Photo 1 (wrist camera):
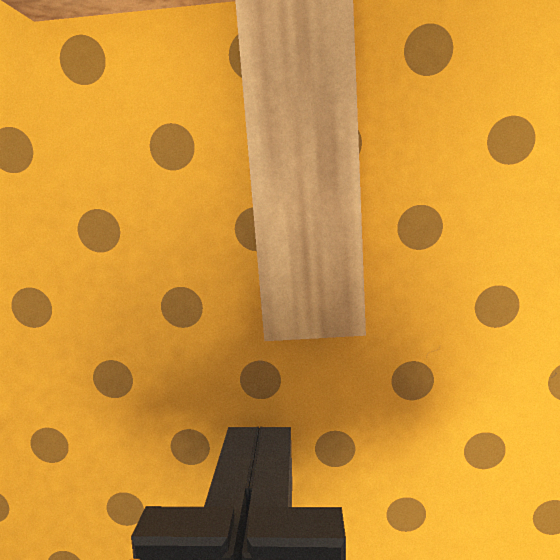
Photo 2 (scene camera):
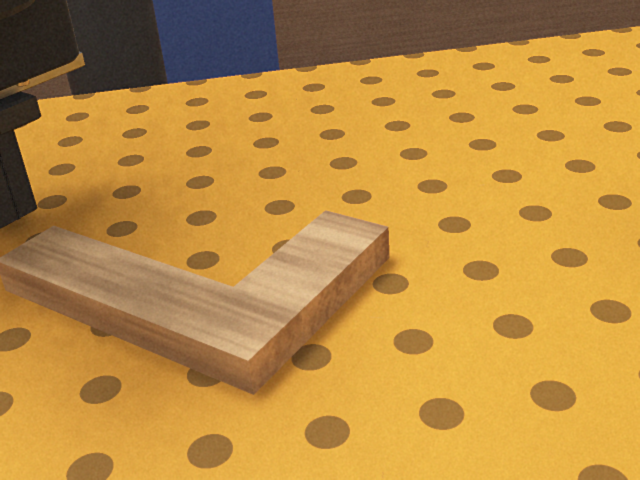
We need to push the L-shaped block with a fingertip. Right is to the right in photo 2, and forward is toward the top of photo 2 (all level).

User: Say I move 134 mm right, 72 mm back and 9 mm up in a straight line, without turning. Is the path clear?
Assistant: No
